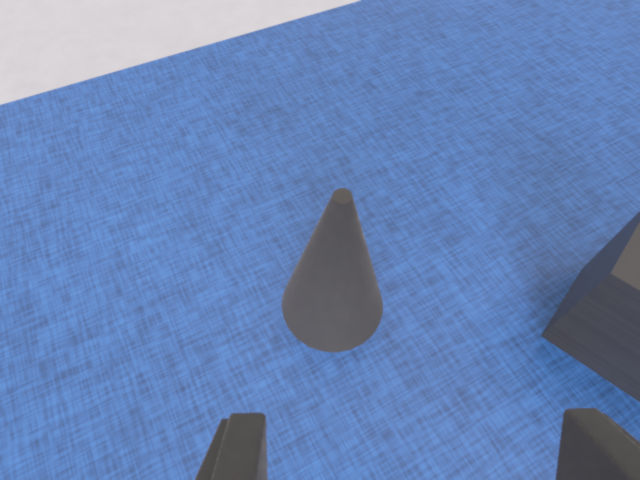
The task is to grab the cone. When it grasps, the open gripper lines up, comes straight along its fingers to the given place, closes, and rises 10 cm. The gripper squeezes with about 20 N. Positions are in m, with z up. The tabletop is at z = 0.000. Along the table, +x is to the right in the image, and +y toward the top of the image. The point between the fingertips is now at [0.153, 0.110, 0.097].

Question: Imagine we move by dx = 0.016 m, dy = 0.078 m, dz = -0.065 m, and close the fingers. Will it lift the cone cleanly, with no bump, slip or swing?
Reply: No

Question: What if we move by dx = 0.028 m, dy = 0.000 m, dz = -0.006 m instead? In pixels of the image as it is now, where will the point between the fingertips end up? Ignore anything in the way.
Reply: [531, 464]

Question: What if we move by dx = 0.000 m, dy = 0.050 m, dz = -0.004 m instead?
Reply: [390, 265]
